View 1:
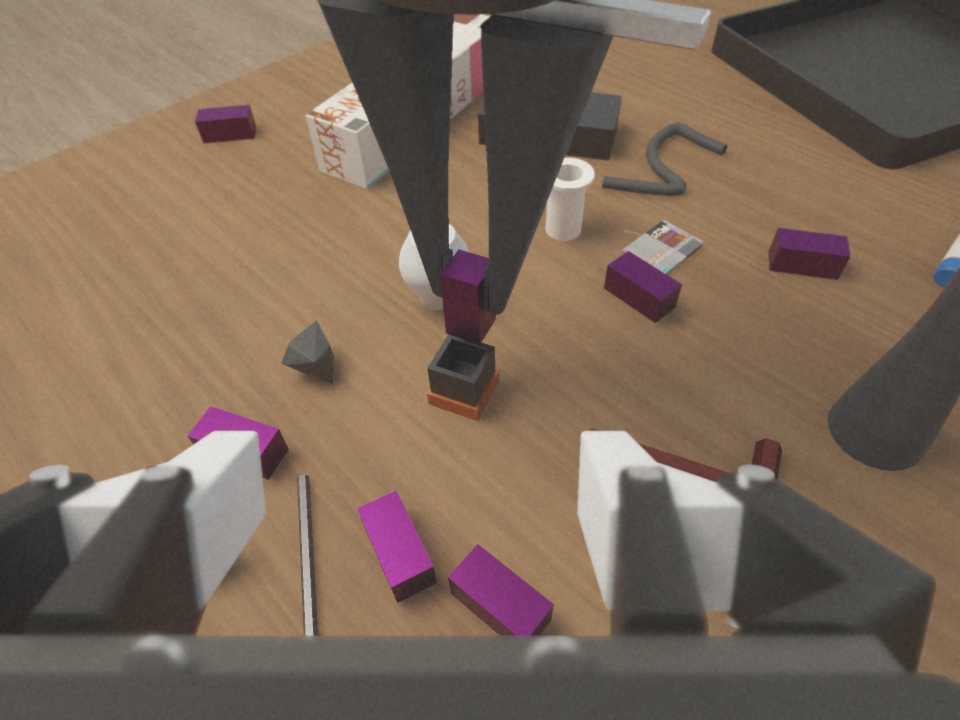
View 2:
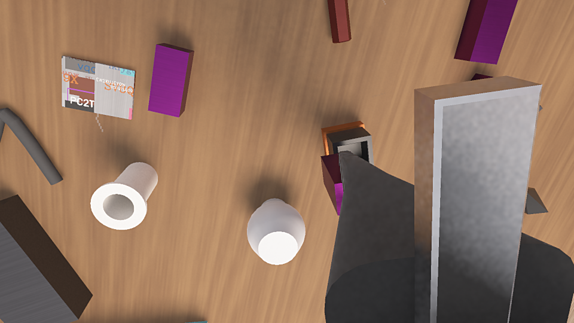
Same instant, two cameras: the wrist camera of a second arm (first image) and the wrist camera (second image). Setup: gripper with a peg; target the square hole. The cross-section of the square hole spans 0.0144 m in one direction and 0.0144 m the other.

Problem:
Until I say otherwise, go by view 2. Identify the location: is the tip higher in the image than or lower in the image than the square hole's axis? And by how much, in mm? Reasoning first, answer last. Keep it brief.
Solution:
Tip at [336, 167], square hole at [353, 157]
Gap along the axis ≈ 6.7 mm
Pushed straight in, it lands at [333, 162]
Its miss has a component of 3.9 px down in the image
Scale that way ≈ 1.91 px/mm
Offset = 3.9 / 1.91 = 2.0 mm
So: 2.0 mm lower
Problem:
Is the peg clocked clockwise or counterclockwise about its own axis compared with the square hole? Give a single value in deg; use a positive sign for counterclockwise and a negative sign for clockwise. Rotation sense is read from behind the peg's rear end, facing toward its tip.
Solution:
-2
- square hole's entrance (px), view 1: [461, 357]
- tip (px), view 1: [471, 326]
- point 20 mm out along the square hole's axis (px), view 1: [458, 320]
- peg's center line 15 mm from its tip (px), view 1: [469, 297]
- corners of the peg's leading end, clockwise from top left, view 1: [462, 308], [495, 319], [479, 345], [445, 333]
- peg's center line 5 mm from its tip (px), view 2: [339, 171]
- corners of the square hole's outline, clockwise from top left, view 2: [337, 146], [367, 140], [369, 167], [341, 173]
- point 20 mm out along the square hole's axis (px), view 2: [366, 174]
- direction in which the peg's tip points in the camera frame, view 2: [-0.08, -0.37, 0.92]
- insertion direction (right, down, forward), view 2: [-0.09, -0.37, 0.92]
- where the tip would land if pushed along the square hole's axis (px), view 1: [471, 338]
